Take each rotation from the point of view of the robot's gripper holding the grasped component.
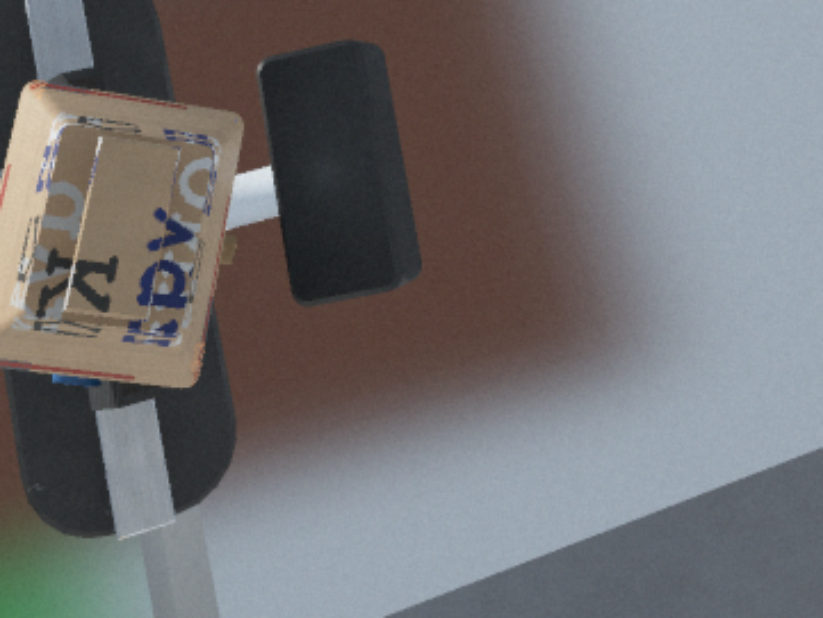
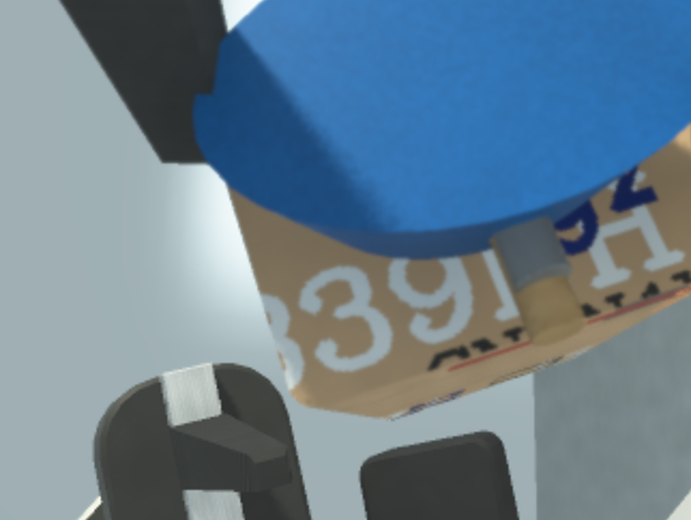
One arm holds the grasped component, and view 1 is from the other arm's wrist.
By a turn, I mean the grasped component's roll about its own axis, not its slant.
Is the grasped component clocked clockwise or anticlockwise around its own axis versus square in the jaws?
anticlockwise

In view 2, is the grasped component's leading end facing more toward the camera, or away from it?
away
